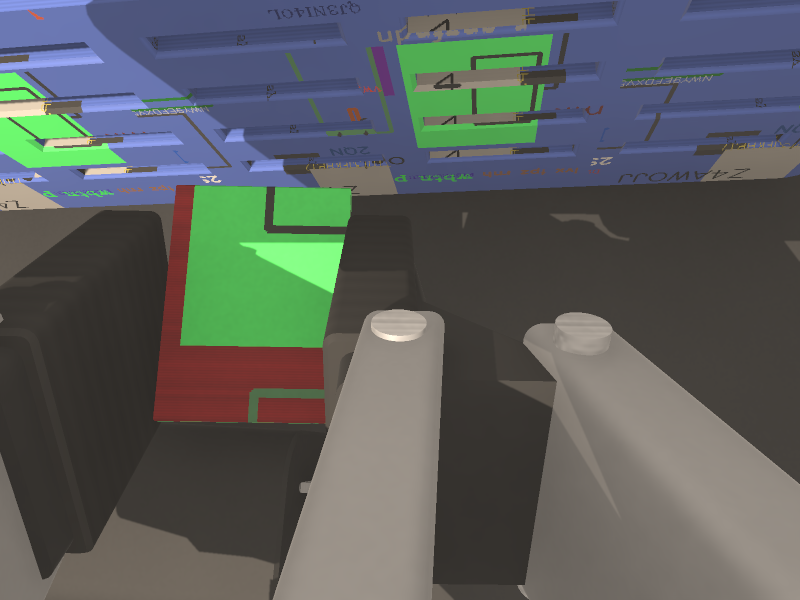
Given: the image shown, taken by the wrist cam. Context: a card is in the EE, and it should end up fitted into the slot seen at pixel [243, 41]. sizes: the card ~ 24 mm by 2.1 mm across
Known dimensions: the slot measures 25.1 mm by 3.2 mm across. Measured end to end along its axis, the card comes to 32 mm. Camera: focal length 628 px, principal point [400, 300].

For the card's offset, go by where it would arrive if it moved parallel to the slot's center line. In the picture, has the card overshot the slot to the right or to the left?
It has overshot to the right.
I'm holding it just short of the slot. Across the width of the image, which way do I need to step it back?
To the left.
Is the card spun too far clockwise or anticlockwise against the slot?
clockwise
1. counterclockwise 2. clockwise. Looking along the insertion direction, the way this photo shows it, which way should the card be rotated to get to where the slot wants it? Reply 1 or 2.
1
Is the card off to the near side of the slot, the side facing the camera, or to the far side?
far
